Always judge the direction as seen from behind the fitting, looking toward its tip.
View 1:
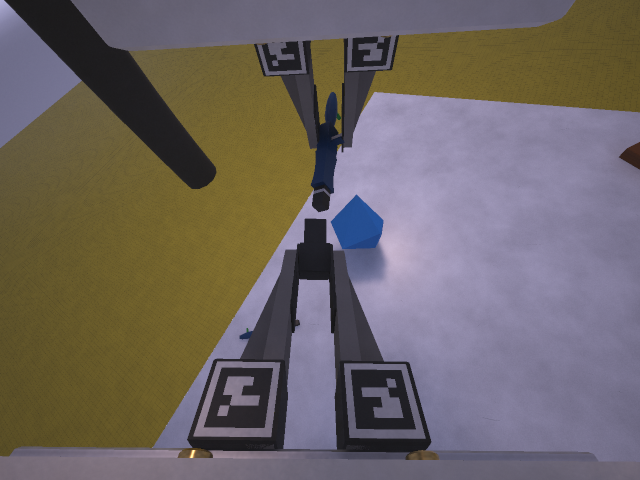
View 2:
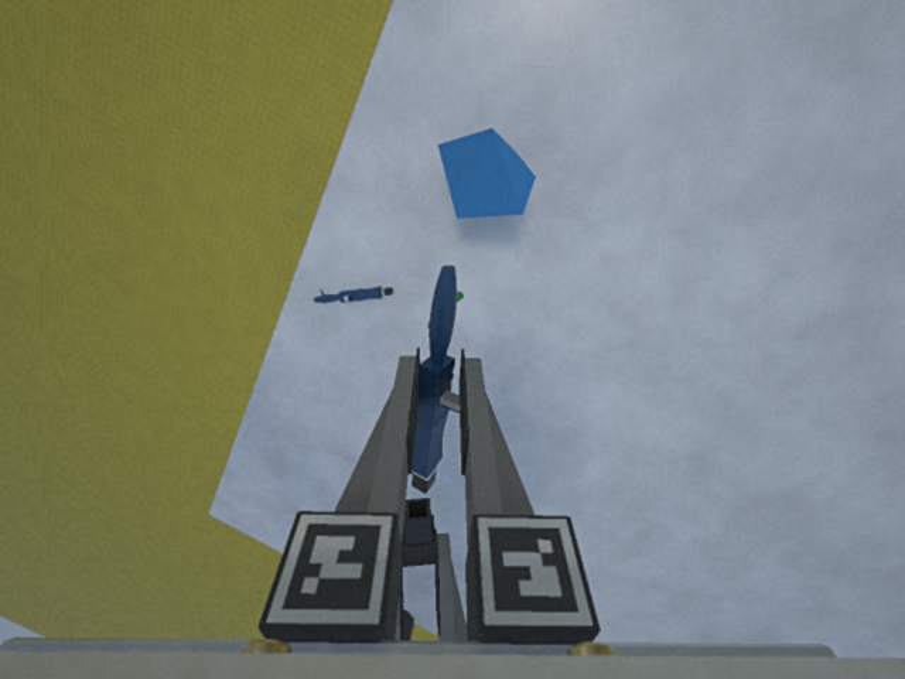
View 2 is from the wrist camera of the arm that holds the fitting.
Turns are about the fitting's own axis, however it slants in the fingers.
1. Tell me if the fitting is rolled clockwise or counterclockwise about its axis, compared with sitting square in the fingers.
Clockwise
